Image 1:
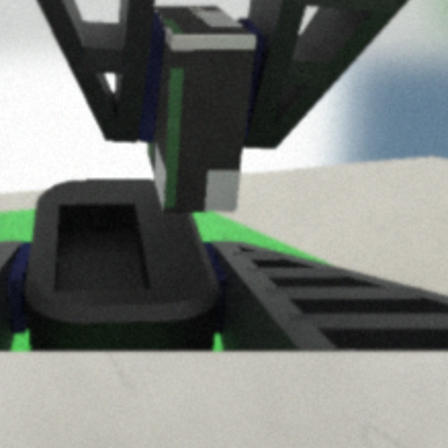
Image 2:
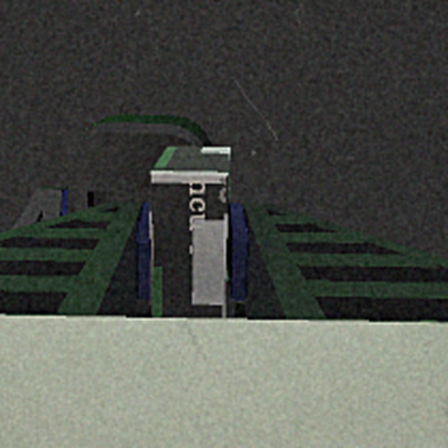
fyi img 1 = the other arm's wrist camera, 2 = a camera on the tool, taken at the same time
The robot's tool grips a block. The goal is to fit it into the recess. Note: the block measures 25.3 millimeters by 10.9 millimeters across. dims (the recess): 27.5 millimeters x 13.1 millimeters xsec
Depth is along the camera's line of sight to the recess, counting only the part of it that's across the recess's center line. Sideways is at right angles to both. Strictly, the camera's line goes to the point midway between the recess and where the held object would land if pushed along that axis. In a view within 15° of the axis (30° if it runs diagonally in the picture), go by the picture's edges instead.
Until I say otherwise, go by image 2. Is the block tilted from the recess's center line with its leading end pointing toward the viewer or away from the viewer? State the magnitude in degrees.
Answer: 0 deg
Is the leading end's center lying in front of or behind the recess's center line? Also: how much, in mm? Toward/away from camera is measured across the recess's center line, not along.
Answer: In front, 15.4 mm
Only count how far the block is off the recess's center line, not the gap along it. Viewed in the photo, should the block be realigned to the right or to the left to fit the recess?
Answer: Left
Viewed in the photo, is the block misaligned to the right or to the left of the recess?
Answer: Right
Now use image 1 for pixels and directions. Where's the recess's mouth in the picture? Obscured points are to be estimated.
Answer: (99,241)
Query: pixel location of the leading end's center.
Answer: (186,179)
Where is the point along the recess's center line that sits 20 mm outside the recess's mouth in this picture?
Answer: (99,114)
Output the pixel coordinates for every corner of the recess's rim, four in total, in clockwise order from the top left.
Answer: (58,204), (135,203), (151,289), (54,291)
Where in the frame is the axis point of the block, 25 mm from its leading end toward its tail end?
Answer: (197,20)
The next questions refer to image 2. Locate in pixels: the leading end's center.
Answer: (198,216)
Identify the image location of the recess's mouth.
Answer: (122,261)
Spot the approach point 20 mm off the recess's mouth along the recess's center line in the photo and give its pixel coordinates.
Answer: (102,299)
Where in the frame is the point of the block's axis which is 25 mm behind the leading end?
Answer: (188,259)
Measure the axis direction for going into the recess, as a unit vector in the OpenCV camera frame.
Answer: [0.06, -0.26, 0.96]
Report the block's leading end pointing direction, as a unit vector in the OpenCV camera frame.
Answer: [0.06, -0.26, 0.96]
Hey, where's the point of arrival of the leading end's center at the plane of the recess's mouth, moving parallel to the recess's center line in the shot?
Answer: (199,209)
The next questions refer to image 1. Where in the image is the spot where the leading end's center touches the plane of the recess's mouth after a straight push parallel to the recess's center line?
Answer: (184,209)
